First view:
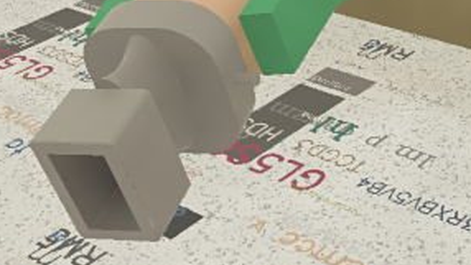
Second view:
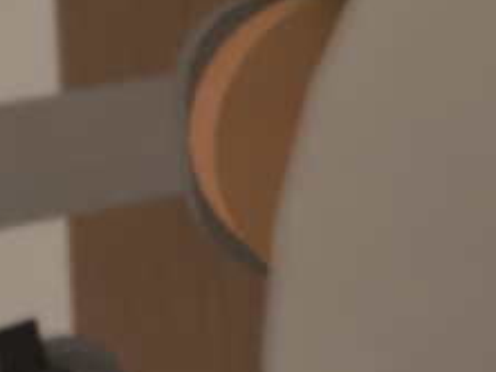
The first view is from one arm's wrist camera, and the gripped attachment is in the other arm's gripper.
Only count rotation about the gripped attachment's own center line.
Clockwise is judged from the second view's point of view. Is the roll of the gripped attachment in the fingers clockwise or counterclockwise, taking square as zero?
Counterclockwise
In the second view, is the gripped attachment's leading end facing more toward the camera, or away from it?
Away
